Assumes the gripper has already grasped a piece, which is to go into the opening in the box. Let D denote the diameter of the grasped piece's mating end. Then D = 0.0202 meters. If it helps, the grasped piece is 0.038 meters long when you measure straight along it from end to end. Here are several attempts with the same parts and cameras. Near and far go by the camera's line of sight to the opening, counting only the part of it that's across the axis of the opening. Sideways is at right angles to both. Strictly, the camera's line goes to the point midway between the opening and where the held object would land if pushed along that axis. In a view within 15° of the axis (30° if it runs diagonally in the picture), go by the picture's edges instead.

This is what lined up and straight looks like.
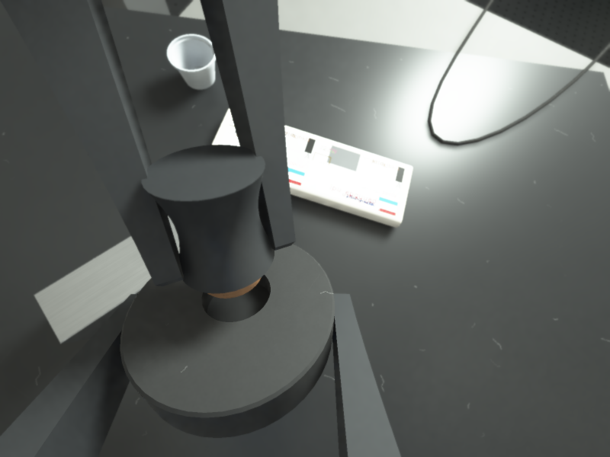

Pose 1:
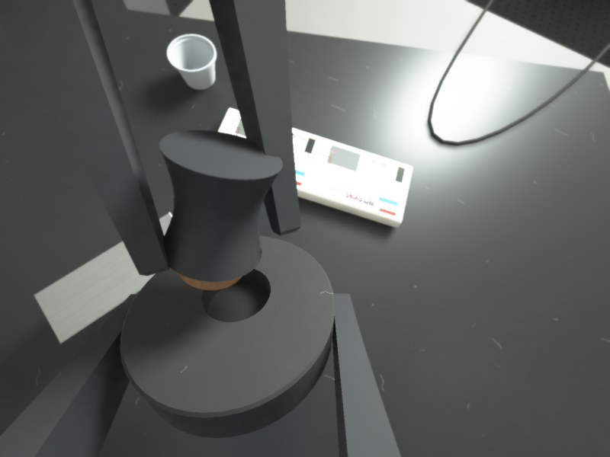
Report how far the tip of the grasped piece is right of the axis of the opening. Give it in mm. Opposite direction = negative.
-5

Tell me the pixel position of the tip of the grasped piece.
(211, 266)
